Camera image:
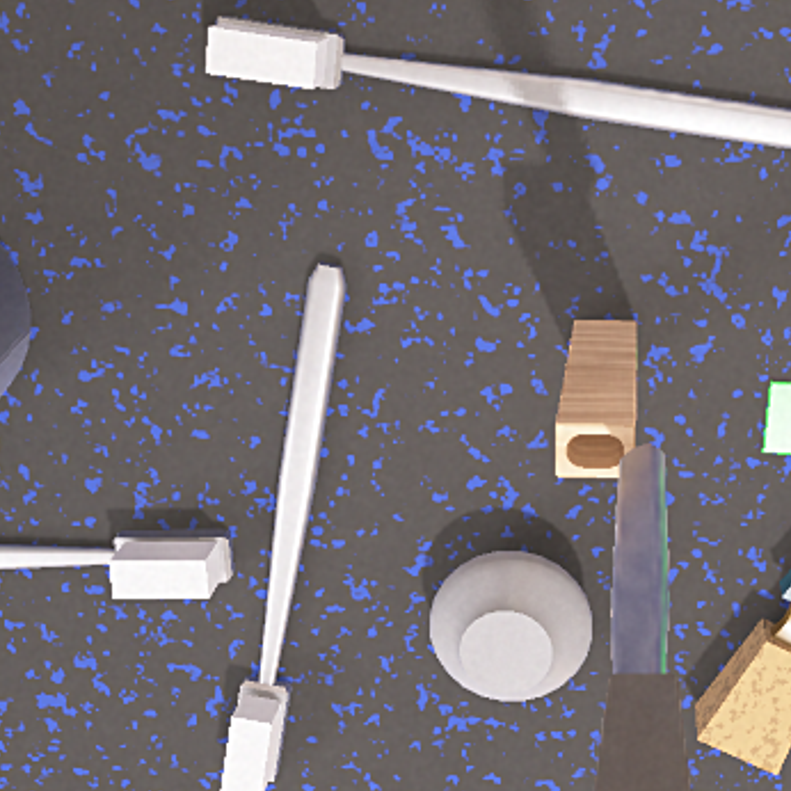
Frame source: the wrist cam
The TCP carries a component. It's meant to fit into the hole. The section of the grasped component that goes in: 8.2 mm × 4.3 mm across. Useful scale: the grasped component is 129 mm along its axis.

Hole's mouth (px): [595, 451]
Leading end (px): [642, 452]
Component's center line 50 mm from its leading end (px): [640, 602]
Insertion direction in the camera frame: [0.01, -0.27, 0.96]
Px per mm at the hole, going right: 5.8
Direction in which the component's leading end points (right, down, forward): [0.01, -0.28, 0.96]
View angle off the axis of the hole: 23°
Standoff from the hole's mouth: 0 mm
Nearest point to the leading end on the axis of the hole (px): [595, 452]
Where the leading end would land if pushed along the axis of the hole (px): [642, 451]
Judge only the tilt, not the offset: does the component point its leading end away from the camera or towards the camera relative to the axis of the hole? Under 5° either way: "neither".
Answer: neither
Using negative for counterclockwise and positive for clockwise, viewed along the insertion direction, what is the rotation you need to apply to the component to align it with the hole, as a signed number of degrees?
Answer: +20°
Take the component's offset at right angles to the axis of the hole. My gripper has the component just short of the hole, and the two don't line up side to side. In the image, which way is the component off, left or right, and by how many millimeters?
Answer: Right, 8 mm
